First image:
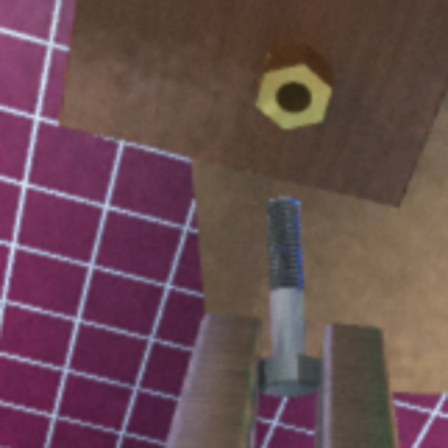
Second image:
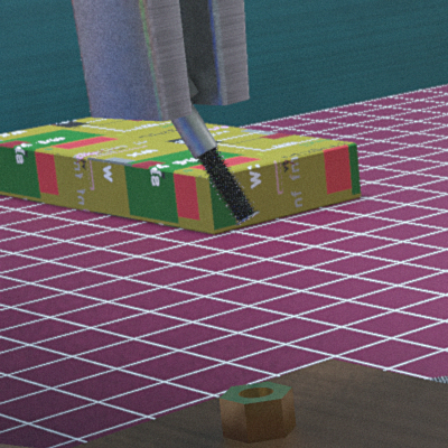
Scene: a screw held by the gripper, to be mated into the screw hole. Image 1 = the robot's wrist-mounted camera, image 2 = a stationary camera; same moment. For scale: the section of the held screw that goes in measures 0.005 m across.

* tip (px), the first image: (283, 203)
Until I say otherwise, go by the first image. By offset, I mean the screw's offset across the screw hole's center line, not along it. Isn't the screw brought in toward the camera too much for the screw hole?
Yes
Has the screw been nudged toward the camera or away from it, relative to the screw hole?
Toward it
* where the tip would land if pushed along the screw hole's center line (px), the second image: (265, 394)
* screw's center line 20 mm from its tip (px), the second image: (187, 121)
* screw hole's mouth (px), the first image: (293, 97)
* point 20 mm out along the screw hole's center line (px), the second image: (245, 287)
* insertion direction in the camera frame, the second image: [0.04, 0.95, 0.32]
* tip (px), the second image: (248, 219)
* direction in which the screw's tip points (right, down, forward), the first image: [-0.03, -0.90, 0.44]
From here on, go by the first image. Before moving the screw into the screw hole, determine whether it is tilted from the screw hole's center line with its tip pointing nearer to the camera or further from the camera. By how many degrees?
nearer, 28°
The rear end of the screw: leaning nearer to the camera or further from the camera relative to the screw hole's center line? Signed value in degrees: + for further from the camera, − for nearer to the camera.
+28
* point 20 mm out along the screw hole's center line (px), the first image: (286, 164)
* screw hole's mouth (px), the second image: (256, 392)
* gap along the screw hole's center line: 32.7 mm
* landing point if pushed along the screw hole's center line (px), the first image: (295, 86)
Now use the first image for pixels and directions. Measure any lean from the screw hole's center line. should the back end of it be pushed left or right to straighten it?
left
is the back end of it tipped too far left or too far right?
right
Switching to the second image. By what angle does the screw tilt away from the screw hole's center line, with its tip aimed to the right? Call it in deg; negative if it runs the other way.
+26
